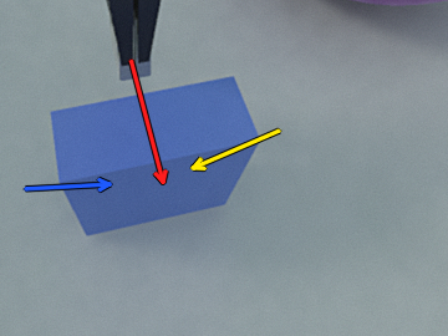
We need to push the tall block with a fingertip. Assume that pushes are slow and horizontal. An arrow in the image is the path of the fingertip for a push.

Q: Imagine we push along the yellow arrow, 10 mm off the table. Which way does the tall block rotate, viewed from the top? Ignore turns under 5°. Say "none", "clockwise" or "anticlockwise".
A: none
